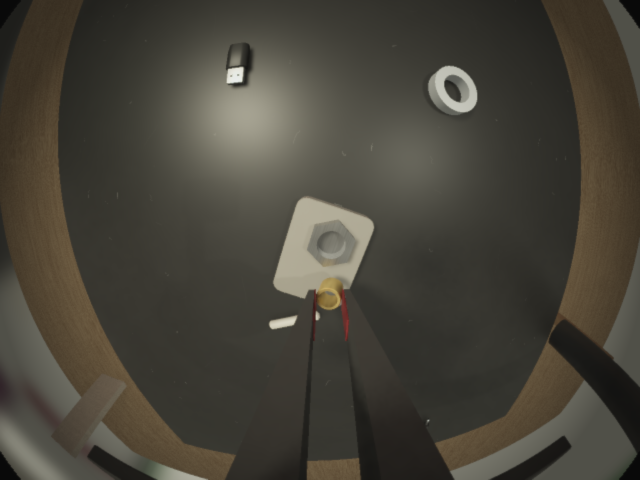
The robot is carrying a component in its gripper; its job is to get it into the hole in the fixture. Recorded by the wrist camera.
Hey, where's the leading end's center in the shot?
(332, 288)
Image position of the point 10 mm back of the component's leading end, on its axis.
(329, 295)
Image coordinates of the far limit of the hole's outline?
(332, 258)
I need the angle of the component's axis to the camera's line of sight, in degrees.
29°
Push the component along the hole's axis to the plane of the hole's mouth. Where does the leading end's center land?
(331, 283)
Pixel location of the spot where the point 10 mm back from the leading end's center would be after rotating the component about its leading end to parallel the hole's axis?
(332, 295)
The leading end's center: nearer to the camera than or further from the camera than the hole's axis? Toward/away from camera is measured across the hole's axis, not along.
Further
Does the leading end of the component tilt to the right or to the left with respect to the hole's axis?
Right
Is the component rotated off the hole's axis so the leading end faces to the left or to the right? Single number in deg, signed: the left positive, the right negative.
-11
